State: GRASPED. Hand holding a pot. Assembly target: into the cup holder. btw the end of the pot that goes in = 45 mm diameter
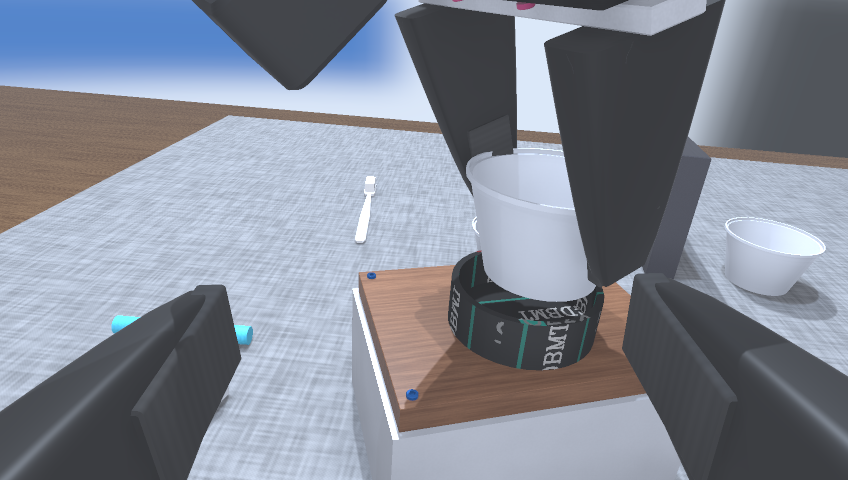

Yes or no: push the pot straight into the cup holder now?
No. Shift the pot 4.2 mm left. Then guide it straight in.
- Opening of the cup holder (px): (526, 281)
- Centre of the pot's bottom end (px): (539, 271)
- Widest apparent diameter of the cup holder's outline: 140 px
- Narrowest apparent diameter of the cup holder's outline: 67 px
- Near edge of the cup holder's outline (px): (519, 318)
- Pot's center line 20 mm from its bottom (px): (547, 226)
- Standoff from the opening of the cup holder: 6.3 mm
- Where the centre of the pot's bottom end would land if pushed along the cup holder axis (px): (536, 284)
